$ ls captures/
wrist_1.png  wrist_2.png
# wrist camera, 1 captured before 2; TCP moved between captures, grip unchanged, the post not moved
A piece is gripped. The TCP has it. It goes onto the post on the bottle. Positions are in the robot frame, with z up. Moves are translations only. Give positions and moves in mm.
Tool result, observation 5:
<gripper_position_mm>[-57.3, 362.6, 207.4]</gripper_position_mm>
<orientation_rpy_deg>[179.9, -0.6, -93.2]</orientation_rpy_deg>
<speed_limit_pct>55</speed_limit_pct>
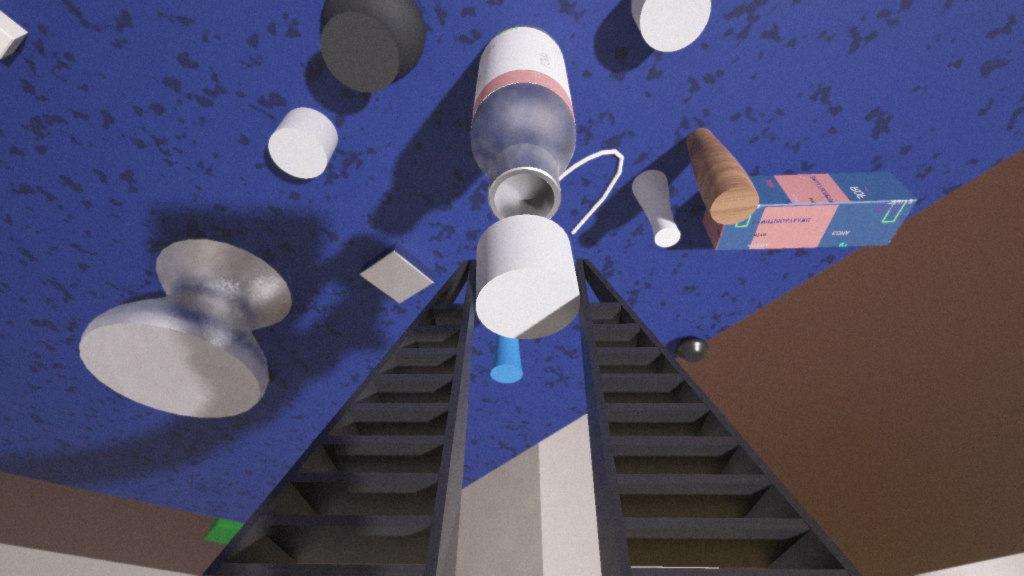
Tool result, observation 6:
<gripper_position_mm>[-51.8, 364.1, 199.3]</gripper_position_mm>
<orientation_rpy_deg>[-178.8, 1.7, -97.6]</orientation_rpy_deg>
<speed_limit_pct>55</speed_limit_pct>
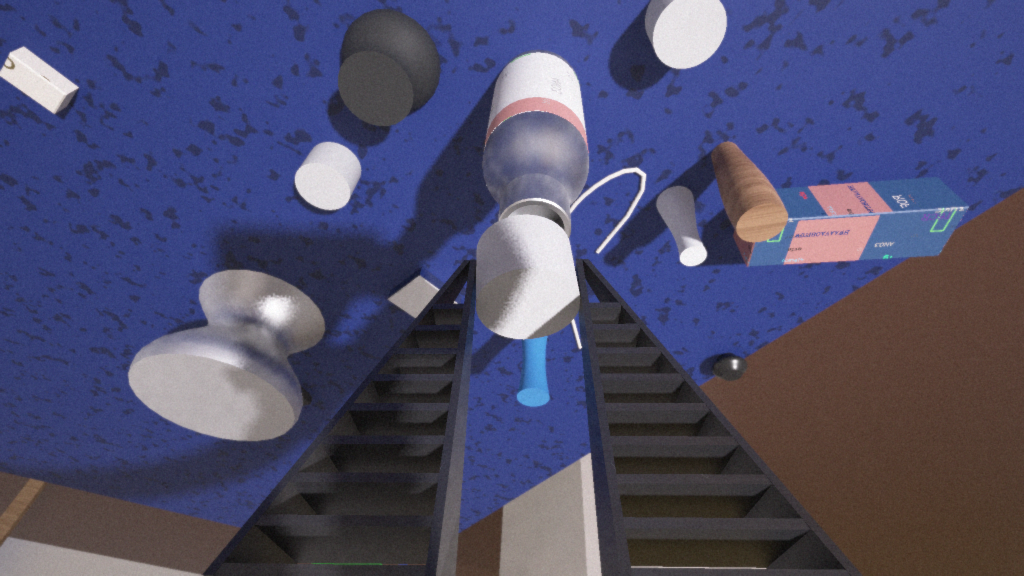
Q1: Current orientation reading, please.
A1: [-178.8, 1.7, -97.6]
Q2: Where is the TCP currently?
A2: [-51.8, 364.1, 199.3]
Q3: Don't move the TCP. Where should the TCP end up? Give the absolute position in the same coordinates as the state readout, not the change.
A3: [-51.8, 364.1, 199.3]
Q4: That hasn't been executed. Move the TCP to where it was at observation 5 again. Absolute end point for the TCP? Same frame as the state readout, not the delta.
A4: [-57.3, 362.6, 207.4]
